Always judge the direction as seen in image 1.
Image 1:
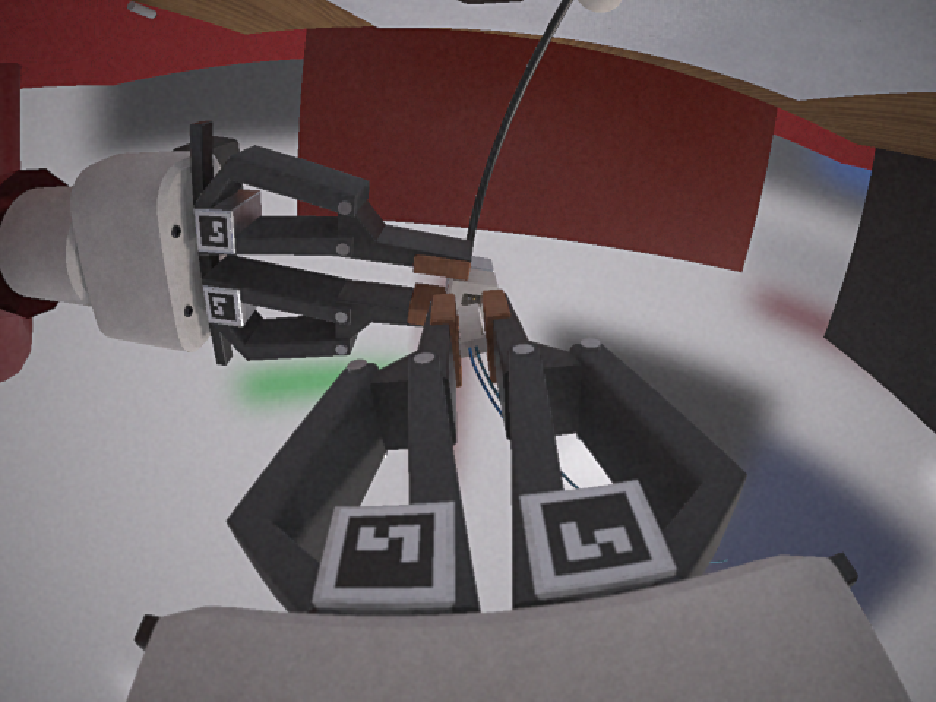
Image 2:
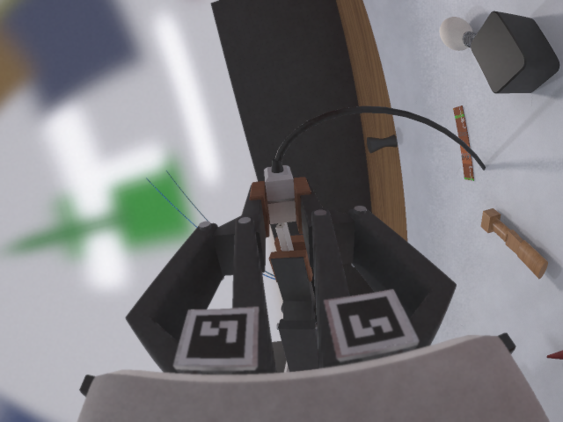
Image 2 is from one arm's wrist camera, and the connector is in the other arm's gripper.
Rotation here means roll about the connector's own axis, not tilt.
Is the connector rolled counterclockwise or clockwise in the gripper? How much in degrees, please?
counterclockwise, 9 degrees

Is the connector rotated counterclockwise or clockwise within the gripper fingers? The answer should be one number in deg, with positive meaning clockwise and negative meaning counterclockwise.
-9
